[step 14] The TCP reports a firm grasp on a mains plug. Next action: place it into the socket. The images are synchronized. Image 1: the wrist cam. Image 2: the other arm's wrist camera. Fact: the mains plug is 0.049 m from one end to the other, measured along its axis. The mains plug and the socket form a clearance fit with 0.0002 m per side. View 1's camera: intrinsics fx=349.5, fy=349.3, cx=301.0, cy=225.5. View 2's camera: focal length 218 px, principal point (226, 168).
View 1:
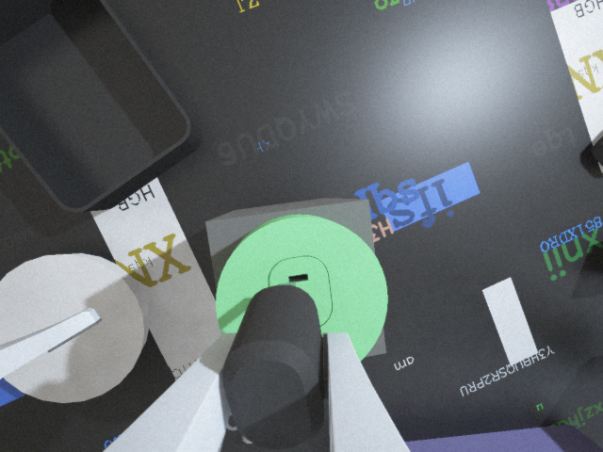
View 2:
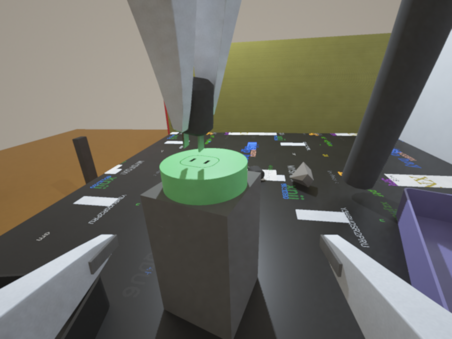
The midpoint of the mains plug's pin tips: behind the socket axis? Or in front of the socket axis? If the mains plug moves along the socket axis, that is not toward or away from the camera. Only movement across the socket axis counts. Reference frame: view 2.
in front
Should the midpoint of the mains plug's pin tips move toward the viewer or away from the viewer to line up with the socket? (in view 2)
away
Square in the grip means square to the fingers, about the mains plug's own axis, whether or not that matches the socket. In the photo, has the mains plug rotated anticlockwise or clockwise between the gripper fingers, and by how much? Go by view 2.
It has rotated 8° anticlockwise between the fingers.
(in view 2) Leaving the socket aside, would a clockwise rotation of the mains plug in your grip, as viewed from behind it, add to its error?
No
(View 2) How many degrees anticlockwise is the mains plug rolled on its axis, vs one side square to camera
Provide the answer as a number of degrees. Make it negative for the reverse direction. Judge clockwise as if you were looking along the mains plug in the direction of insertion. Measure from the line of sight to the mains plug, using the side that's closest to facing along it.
-31
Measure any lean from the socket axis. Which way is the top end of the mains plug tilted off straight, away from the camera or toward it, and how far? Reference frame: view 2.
Toward the camera, 13 degrees
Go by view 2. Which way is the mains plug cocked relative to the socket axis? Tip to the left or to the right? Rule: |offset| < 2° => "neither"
left
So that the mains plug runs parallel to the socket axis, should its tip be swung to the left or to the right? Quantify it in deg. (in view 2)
right, 3°
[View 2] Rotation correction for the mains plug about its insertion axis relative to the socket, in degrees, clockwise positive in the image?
+3
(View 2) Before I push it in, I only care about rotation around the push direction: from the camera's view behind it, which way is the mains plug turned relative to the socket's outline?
Counterclockwise
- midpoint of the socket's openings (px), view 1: (300, 294)
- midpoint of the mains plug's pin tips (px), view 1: (290, 300)
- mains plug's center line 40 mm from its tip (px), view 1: (276, 379)
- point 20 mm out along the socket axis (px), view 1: (305, 311)
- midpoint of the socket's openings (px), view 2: (199, 160)
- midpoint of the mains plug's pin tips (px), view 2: (193, 148)
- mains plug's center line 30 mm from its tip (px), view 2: (191, 109)
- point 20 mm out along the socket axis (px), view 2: (197, 135)
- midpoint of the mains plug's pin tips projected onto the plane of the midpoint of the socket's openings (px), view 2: (194, 162)
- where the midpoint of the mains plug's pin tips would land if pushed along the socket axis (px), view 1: (288, 292)
